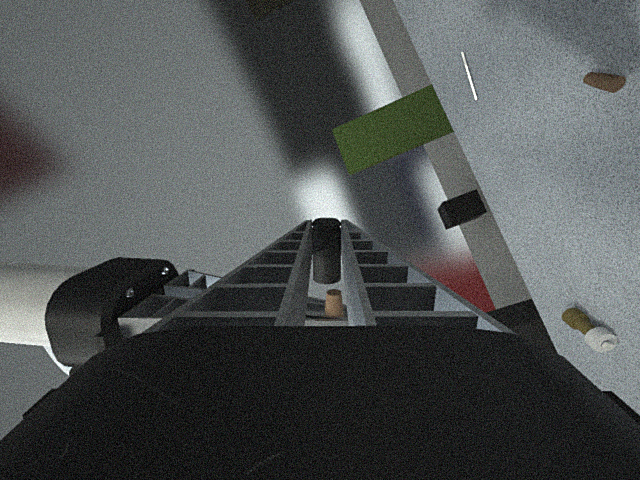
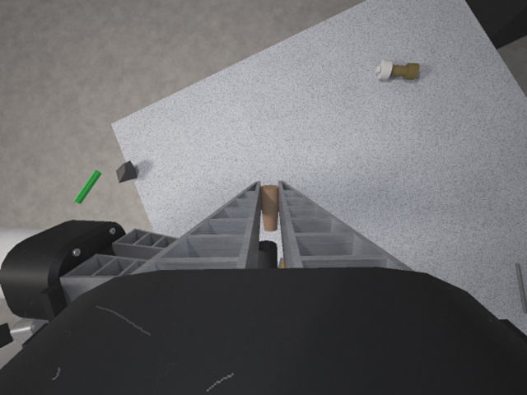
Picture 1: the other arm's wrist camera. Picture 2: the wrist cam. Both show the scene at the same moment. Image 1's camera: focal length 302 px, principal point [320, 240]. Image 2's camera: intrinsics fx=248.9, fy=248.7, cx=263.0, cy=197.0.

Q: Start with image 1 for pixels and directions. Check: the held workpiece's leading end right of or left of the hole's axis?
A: Right

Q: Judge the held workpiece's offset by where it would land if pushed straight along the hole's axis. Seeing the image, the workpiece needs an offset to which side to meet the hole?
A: The left

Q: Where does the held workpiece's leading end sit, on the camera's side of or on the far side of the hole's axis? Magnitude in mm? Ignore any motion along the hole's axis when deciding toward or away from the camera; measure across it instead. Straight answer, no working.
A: Far side, 3.6 mm

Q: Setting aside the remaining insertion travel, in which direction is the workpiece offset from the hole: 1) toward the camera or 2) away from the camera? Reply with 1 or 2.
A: 2
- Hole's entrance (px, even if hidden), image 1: [326, 278]
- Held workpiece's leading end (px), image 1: [333, 292]
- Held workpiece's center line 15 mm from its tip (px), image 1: [334, 314]
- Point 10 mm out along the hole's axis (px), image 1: [327, 294]
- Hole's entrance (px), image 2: [265, 245]
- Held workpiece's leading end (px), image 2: [270, 228]
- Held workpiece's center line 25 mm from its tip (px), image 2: [269, 192]
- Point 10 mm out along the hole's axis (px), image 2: [264, 231]
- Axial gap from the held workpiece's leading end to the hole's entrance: 10.3 mm
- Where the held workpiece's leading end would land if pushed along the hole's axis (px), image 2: [271, 243]
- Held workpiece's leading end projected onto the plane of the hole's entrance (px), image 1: [333, 276]

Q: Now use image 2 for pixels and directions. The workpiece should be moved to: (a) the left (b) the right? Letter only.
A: a
